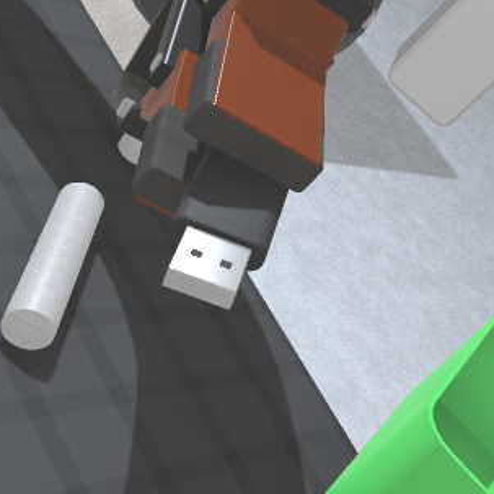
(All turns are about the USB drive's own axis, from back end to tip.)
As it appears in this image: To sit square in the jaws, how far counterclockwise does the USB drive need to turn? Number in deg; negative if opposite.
-16.9
